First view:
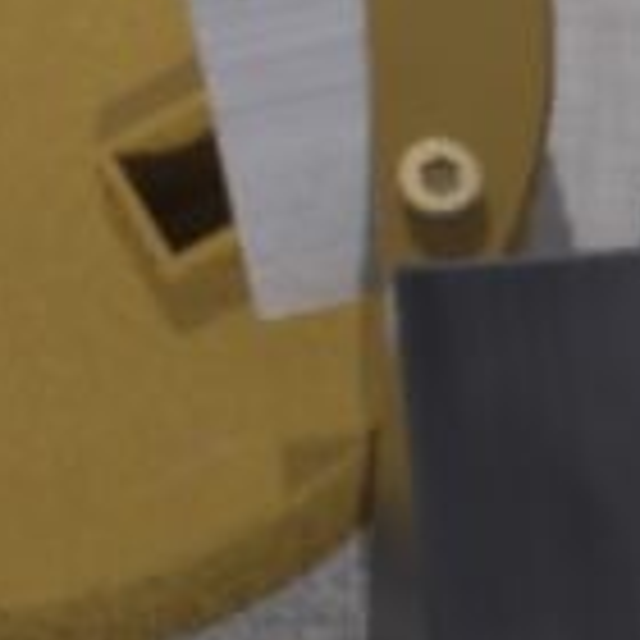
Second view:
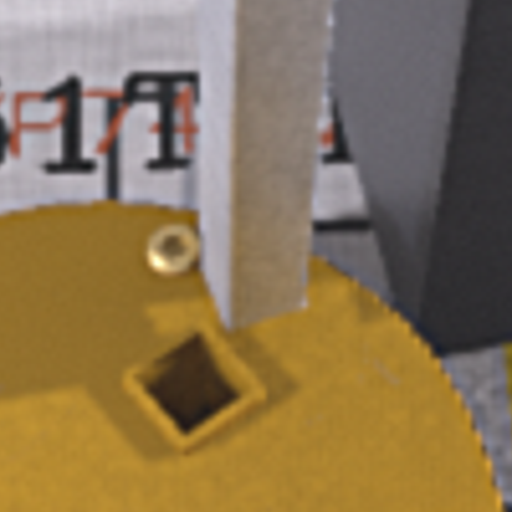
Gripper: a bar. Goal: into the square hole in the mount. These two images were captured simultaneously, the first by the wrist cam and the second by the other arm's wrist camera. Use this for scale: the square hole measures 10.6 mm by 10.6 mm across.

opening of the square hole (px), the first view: (197, 174)
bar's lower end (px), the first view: (306, 247)
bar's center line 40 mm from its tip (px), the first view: (277, 48)
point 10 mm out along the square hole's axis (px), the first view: (191, 128)
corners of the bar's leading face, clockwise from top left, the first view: (231, 202), (354, 174), (383, 292), (258, 321)
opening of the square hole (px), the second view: (193, 382)
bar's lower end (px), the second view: (252, 284)
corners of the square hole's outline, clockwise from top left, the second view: (132, 376), (201, 329), (254, 389), (184, 437)
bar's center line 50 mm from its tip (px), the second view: (263, 28)
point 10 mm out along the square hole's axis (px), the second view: (189, 342)
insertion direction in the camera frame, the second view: [-0.01, 0.43, 0.90]
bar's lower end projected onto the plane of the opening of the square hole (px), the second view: (252, 310)
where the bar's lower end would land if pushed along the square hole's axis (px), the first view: (307, 273)
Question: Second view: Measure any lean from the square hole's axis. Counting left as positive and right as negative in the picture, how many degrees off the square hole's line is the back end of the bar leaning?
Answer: -2°
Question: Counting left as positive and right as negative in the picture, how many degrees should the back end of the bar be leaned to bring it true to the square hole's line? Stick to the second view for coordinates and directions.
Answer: 2°
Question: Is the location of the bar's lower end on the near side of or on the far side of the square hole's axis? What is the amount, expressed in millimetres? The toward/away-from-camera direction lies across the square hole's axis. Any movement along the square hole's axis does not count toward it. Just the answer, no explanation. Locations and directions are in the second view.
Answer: far side, 9.7 mm
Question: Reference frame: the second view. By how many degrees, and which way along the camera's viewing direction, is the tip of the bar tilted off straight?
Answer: 2° away from the camera
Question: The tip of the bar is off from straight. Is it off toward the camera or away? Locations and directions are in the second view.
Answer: away
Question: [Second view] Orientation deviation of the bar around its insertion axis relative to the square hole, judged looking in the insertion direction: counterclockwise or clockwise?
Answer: clockwise
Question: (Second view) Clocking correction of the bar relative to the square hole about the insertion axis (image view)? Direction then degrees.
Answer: CCW 18 deg
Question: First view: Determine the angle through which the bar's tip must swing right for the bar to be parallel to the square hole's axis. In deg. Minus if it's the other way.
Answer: -2
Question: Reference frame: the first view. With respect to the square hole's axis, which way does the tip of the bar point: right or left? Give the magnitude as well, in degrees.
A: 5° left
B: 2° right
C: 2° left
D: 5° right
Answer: B
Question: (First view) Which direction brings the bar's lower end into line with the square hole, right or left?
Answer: left
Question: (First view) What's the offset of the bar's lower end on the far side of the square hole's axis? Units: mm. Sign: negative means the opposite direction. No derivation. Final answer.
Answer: -9.3
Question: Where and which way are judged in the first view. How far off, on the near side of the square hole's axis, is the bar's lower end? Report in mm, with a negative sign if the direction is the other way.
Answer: 9.3
